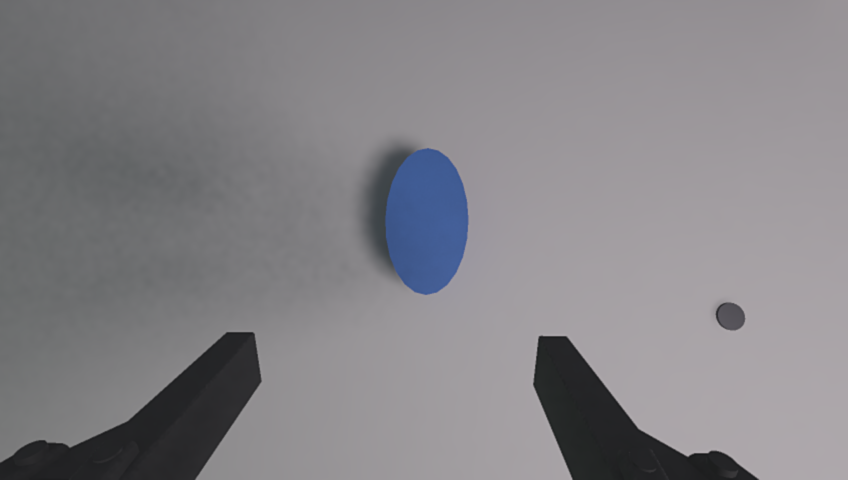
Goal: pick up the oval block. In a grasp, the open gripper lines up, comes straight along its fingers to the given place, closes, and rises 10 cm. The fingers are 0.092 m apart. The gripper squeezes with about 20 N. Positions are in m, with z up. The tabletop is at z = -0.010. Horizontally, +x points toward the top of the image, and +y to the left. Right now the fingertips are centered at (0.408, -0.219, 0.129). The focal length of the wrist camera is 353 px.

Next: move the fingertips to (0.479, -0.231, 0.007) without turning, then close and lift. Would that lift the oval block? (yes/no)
yes

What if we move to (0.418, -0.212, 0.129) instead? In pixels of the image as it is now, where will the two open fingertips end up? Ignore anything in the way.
(240, 329) and (514, 332)

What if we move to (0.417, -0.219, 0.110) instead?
(282, 326) and (519, 329)
